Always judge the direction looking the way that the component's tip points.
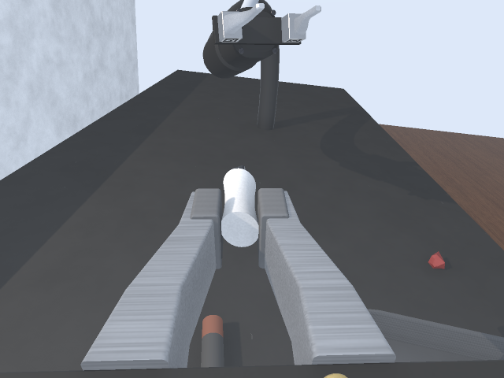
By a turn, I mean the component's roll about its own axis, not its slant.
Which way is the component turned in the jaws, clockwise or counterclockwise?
Counterclockwise
